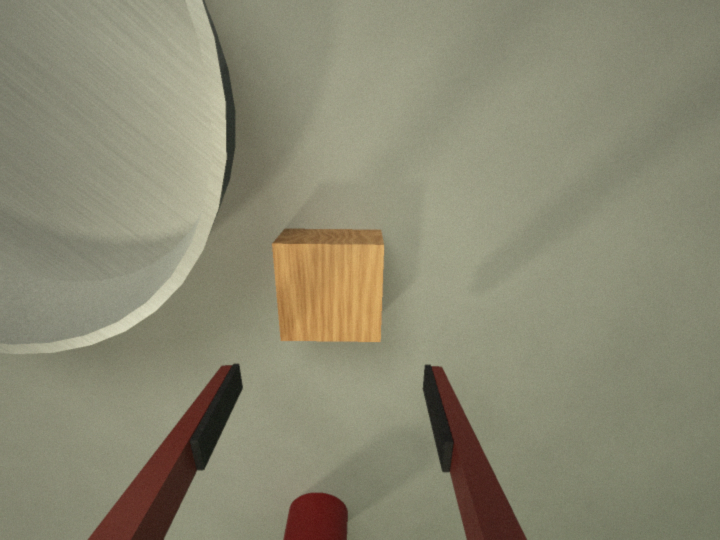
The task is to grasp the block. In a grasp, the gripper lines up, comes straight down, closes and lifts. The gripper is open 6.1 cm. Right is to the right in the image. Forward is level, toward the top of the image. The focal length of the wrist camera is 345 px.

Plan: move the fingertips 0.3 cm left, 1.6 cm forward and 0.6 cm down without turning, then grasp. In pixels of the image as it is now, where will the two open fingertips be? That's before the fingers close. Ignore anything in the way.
(233, 326) and (415, 327)

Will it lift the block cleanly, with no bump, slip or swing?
No
